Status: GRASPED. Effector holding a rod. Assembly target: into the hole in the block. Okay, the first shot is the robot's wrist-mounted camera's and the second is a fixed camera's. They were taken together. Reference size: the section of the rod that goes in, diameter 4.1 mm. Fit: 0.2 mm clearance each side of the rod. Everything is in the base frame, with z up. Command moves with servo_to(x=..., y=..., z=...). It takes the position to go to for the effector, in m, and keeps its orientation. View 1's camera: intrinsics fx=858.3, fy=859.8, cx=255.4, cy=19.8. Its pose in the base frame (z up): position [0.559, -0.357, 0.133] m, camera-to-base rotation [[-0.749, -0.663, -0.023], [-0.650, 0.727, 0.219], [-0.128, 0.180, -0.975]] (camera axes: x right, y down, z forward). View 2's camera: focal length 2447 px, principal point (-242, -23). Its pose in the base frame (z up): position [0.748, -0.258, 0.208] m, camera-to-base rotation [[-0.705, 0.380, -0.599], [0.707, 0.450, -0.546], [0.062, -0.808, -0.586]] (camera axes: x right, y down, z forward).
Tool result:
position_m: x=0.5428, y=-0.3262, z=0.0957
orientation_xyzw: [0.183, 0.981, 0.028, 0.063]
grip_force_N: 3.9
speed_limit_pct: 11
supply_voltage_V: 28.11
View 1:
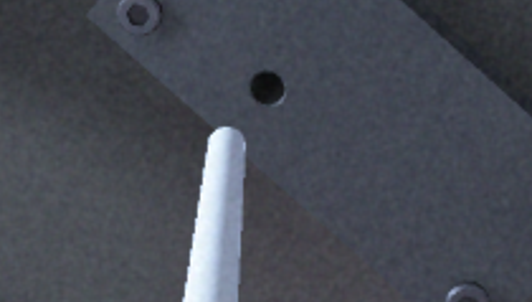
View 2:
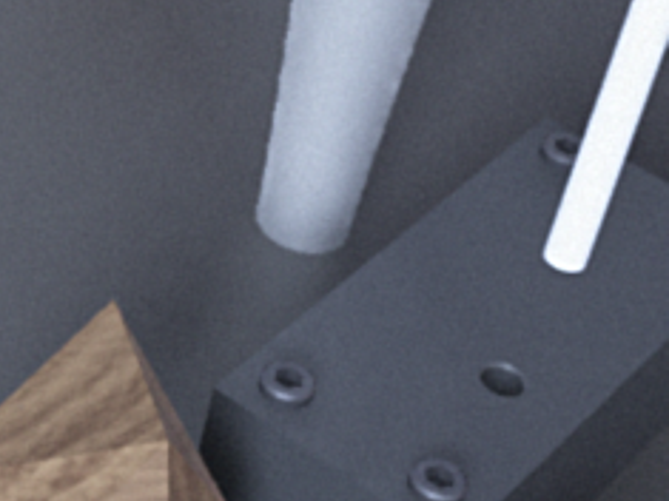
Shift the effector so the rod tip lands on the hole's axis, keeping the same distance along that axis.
servo_to(x=0.5419, y=-0.3285, z=0.0957)
